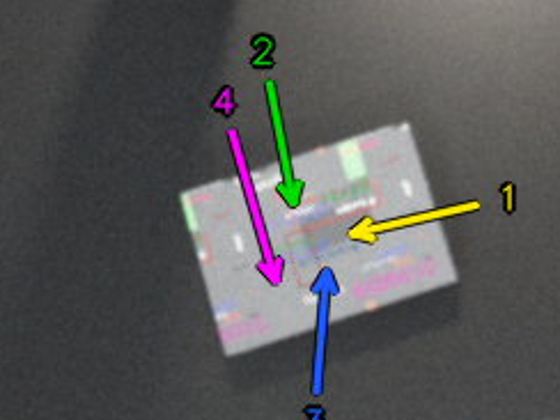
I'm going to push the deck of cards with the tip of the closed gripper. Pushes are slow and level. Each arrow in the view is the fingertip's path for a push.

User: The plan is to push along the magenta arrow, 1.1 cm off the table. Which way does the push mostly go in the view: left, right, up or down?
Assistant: down

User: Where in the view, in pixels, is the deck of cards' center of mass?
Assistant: (323, 237)

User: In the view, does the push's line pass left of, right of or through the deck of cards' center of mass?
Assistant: Left of it

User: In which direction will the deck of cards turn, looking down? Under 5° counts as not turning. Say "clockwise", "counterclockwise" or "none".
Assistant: counterclockwise
